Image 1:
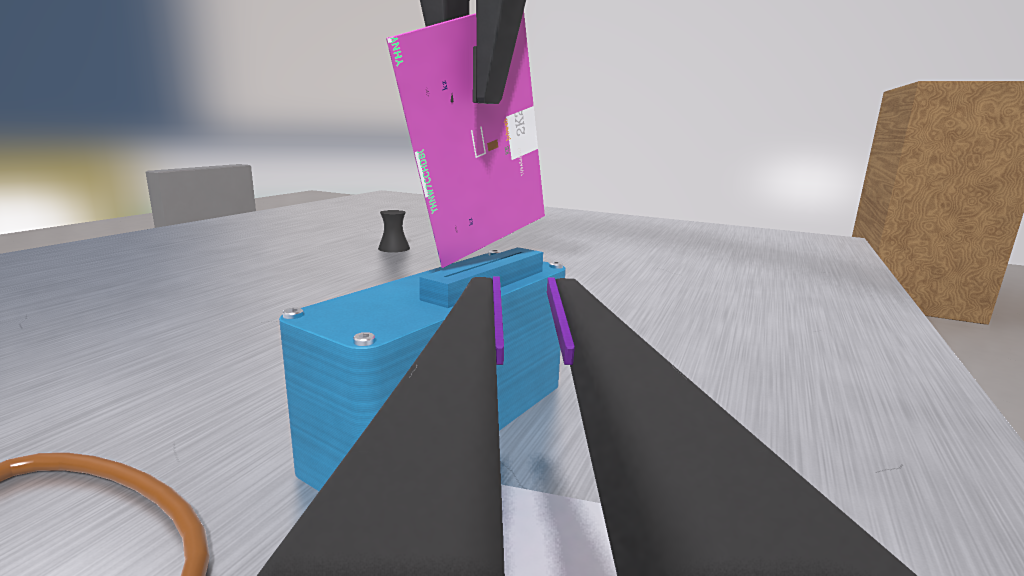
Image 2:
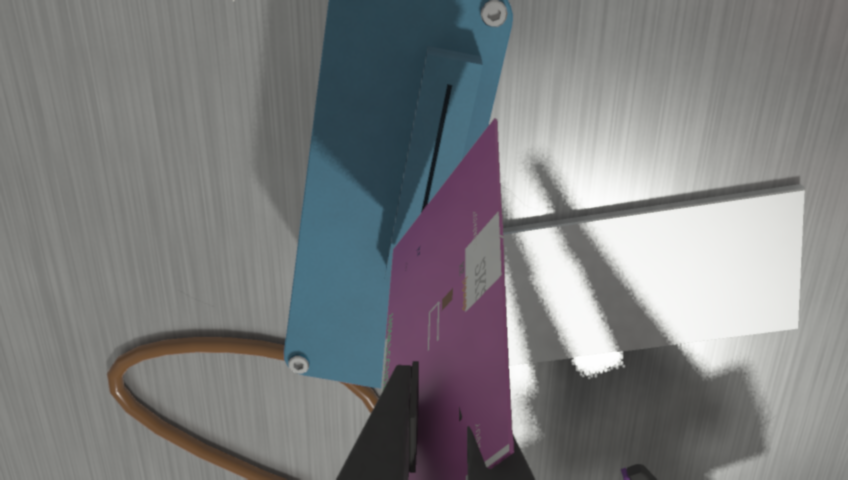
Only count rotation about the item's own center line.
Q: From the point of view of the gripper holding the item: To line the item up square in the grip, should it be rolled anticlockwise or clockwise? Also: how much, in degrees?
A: Anticlockwise, 28°
